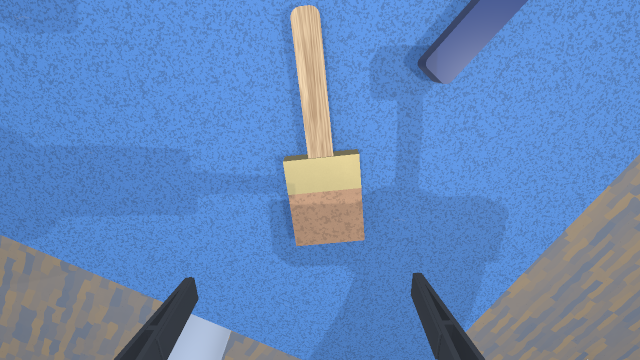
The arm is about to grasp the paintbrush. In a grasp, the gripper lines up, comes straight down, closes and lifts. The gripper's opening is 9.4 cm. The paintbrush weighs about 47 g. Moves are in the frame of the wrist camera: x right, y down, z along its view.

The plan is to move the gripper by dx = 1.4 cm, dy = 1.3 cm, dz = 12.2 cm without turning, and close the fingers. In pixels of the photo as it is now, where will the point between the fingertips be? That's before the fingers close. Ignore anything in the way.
(328, 251)

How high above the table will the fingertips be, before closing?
0.4 cm

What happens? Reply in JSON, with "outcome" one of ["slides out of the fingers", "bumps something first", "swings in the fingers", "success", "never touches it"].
{"outcome": "never touches it"}

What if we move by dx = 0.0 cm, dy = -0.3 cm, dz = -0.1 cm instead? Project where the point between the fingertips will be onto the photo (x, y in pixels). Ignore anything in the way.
(303, 280)

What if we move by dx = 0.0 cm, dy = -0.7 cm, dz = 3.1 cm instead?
(306, 253)

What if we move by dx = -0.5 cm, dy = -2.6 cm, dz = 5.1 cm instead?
(299, 214)

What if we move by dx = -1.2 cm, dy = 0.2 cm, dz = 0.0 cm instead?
(276, 291)

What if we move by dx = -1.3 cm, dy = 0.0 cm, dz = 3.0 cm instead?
(282, 267)

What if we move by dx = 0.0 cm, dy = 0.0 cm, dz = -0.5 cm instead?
(302, 290)

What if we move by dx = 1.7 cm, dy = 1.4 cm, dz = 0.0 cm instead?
(341, 318)

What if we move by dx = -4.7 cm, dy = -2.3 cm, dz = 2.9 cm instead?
(218, 224)
